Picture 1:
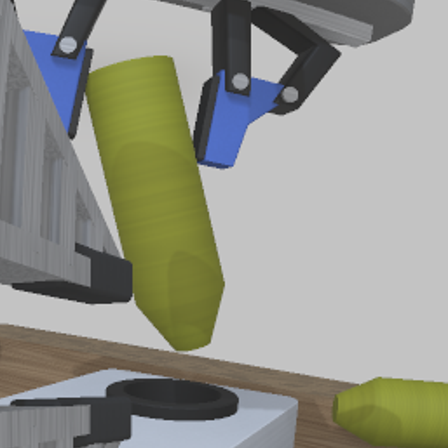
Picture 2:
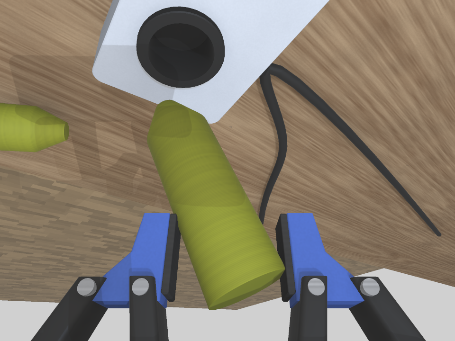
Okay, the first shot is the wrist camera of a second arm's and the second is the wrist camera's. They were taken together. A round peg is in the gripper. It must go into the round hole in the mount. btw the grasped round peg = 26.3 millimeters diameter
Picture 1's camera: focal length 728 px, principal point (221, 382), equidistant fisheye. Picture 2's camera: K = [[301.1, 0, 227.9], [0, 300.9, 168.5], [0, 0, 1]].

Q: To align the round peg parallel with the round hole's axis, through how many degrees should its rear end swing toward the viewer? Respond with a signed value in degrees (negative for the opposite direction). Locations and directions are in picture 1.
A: -3
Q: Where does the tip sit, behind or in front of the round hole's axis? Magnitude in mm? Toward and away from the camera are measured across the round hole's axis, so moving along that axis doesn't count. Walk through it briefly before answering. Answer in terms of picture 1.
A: Picture 1: tip at (192, 346), round hole at (172, 391)
Picture 2: tip at (167, 109), round hole at (181, 54)
Let g be the gap along the axis, d the offset away from picture 1's camera, and s the offset to the right in picture 1
s ≈ 4.7 mm
In picture 1 it looks 13.6 mm out along the axis: 0.98 g + 0.21 d = 13.6
In picture 2 it looks 22.7 mm out along the axis: 0.58 g + 0.81 d - 0.09 s = 22.7
Solving: g = 9.2 mm, d = 22.0 mm
Answer: Behind, 22.0 mm
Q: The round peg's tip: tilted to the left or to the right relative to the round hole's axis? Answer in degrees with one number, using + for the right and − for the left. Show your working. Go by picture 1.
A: Tip at (192, 346)
50 mm back along its center line: (153, 178)
If it were straight, that would be at (207, 175)
The difference has a component of 53.4 px to the left
At about 3.52 px/mm, that's 53.4 / 3.52 = 15.2 mm
Its rear end leans asin(15.2 / 50) = 18° that way, so its tip points to the right
Answer: +18
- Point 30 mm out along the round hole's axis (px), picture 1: (181, 278)
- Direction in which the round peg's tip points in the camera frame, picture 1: [0.22, 0.94, 0.26]
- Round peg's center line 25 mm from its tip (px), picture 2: (185, 150)
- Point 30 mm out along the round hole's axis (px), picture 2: (183, 107)
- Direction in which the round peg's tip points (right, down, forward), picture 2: [-0.40, -0.77, 0.50]
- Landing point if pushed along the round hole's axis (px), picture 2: (167, 94)
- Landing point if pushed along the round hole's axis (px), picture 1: (190, 377)
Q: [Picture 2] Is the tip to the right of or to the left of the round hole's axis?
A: Left
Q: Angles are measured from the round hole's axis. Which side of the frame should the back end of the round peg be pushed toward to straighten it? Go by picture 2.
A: Left
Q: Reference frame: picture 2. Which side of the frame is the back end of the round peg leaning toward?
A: Right
